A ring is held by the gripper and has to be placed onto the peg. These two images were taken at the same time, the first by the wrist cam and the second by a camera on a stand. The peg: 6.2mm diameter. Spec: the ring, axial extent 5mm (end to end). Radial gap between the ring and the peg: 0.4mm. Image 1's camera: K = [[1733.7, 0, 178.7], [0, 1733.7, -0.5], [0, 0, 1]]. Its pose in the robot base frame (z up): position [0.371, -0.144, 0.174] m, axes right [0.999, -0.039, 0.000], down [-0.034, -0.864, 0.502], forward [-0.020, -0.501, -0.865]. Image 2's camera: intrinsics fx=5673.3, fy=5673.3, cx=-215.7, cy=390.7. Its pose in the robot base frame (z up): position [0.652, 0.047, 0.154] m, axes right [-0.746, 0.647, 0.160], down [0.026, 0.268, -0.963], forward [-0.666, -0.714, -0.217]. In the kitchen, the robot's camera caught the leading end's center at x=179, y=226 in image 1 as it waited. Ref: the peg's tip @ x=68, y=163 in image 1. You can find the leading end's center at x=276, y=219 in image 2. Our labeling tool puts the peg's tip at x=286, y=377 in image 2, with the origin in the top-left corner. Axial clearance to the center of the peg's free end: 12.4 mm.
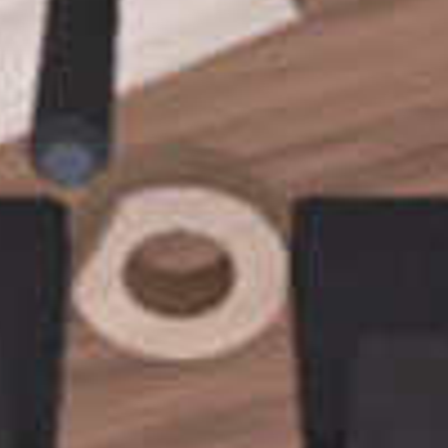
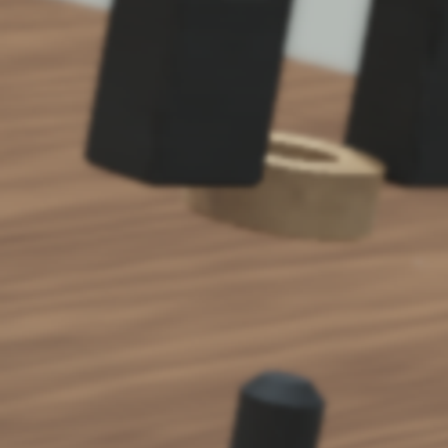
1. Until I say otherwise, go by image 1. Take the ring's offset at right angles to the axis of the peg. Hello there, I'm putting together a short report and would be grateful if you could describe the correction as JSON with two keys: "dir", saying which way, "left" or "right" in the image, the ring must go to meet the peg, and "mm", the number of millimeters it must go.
{"dir": "left", "mm": 7.6}
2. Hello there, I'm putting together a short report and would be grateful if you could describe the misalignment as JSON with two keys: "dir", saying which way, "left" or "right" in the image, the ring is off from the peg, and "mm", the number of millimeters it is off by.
{"dir": "right", "mm": 7.6}
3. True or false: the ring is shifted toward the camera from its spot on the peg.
True
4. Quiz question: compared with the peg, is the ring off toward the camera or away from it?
Toward it
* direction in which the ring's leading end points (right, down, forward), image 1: [0.00, -0.50, 0.87]
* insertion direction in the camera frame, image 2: [-0.16, 0.96, 0.22]
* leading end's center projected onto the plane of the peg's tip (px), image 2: x=244, y=394
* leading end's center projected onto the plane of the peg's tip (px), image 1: x=179, y=116
